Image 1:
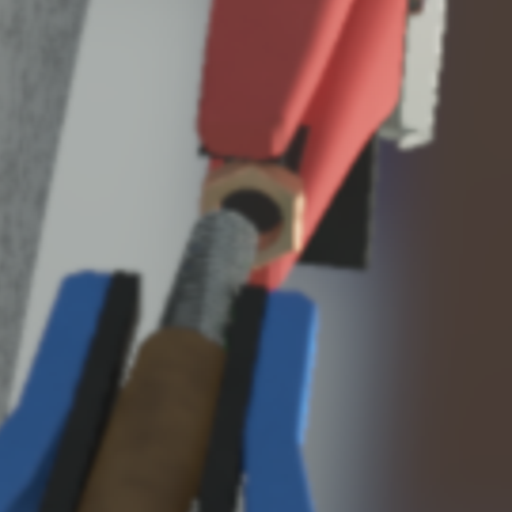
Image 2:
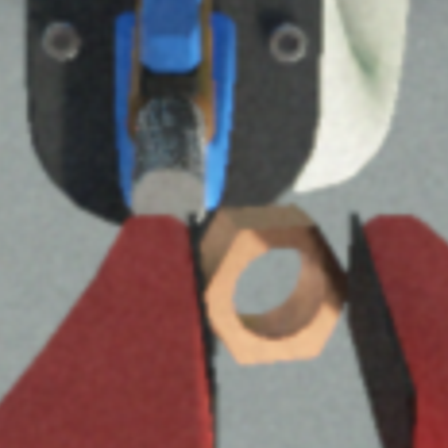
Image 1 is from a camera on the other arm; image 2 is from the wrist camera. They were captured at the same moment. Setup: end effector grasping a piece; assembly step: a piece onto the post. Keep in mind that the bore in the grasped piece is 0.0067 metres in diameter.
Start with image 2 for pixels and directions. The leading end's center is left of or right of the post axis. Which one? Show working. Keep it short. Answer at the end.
Leading end at (256, 269), post at (168, 202)
Gap along the axis ≈ 11.6 mm
Pushed straight on, it lands at (251, 206)
Its miss has a component of 82.4 px right
Scale that way ≈ 13.12 px/mm
Offset = 82.4 / 13.12 = 6.3 mm
=> right
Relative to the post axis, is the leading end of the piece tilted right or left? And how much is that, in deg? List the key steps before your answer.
Leading end at (256, 269)
10 mm back along its center line: (302, 319)
If it were straight, that would be at (260, 332)
The difference has a component of 42.2 px right
At about 15.2 px/mm, that's 42.2 / 15.2 = 2.8 mm
Its back end leans asin(2.8 / 10) = 16° that way, so its leading end points left
=> left, 16°
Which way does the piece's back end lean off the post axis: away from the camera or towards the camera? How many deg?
towards, 4°
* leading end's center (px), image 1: (249, 220)
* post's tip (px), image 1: (224, 236)
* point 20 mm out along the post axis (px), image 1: (262, 119)
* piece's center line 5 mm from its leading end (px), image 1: (253, 204)
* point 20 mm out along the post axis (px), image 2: (165, 316)
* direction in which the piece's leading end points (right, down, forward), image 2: [-0.24, -0.18, 0.96]
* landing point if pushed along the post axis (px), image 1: (227, 293)
